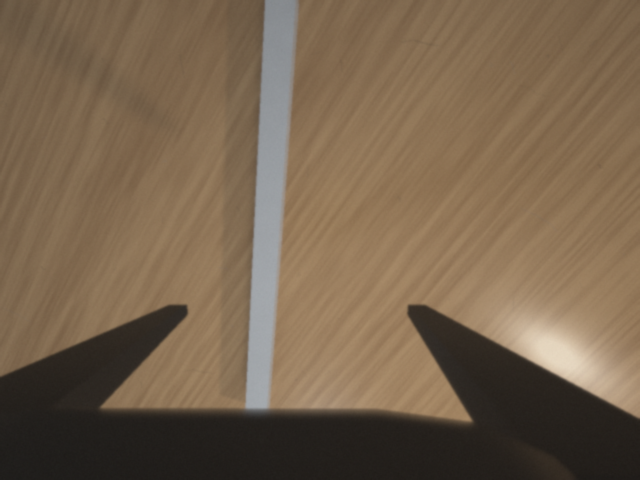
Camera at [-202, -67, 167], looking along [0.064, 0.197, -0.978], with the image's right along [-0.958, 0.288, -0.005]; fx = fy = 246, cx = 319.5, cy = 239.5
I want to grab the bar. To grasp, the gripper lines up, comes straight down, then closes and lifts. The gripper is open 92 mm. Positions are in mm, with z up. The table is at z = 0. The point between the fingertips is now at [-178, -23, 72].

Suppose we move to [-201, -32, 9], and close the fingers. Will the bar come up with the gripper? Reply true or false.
false
